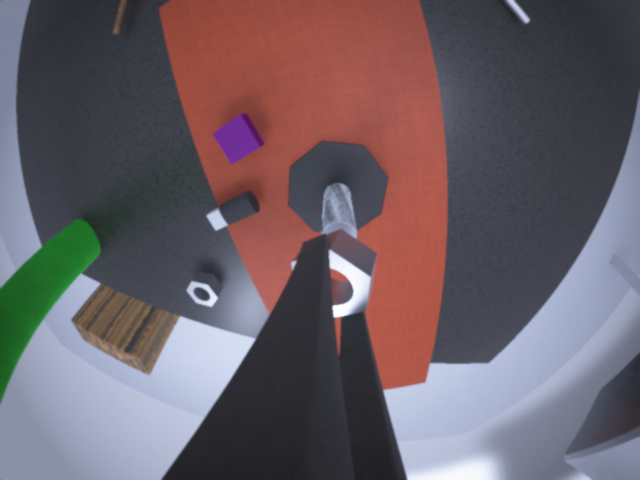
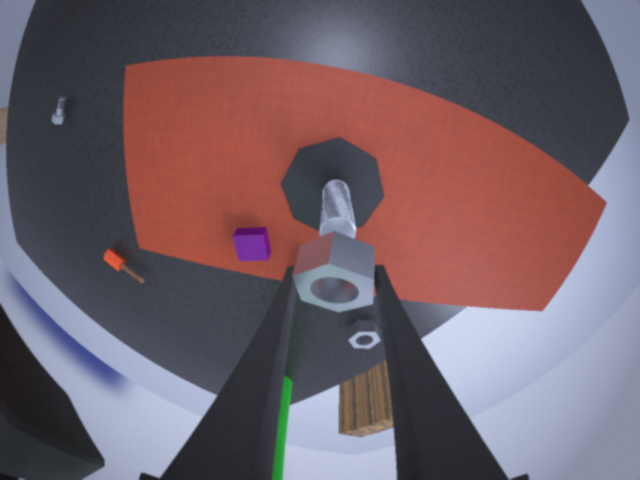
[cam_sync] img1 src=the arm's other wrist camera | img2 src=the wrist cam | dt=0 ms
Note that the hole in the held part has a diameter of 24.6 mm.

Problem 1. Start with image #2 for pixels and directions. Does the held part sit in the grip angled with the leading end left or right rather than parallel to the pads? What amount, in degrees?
Right, 7°
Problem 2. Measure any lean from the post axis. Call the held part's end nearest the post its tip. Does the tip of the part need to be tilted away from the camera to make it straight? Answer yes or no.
yes
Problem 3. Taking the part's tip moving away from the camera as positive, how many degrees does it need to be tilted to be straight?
15°
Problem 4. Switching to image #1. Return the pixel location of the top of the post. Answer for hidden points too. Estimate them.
(339, 237)
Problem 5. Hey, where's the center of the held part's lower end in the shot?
(340, 263)
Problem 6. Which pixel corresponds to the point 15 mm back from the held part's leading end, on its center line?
(332, 280)
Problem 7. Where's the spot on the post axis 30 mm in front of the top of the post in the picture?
(340, 265)
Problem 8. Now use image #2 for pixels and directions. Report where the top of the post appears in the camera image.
(337, 233)
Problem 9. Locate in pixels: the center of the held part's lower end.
(338, 259)
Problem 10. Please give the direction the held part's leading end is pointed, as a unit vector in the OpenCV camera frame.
[0.16, -0.72, 0.67]
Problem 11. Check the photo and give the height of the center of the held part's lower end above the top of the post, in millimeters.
28.7 mm
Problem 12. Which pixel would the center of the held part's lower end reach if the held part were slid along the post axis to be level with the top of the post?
(337, 233)
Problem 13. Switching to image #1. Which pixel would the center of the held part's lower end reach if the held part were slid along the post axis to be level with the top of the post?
(339, 237)
